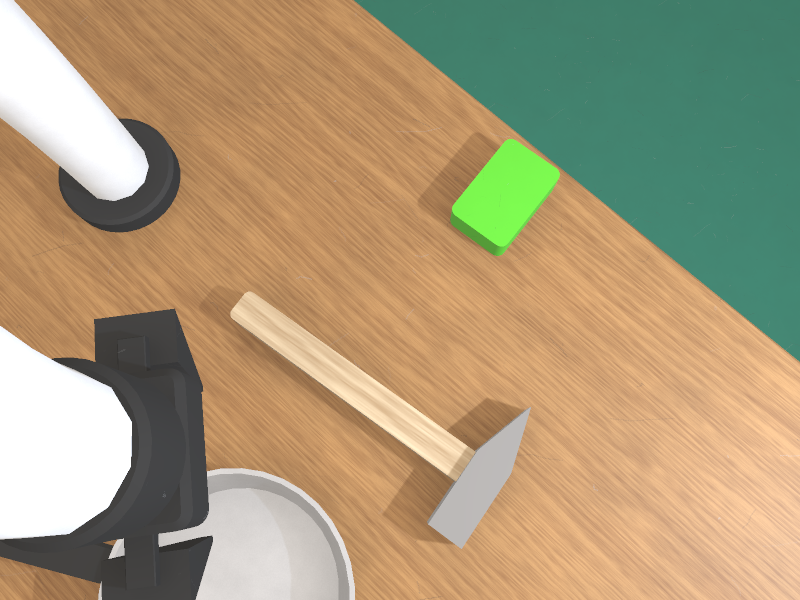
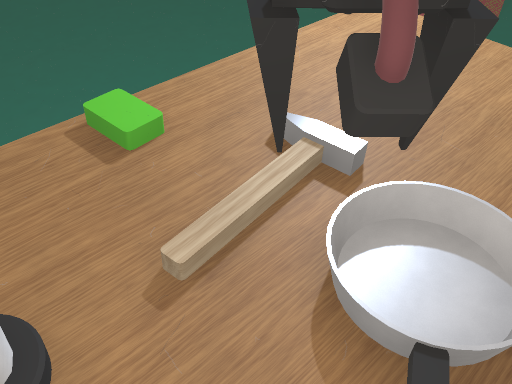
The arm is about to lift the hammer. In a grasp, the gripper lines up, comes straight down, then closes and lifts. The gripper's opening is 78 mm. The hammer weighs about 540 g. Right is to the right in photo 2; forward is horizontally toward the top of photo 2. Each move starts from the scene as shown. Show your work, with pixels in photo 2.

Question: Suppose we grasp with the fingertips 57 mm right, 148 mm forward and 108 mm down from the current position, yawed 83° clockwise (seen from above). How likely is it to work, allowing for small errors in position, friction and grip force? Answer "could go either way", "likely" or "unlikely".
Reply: Open fingertips: (348, 128) and (376, 173)
Their height above the table: 16 mm
Way in: clear.
The fingers overlap it by 11 mm from their tips.
They meet a corner or a slope.
That's too steep for friction to hold.
Answer: unlikely

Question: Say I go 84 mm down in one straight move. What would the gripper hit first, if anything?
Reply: Path of the gripper's tip: (341, 148) to (324, 238)
Height above the table: 124 mm to 40 mm
Nothing is in the way.
Answer: Nothing
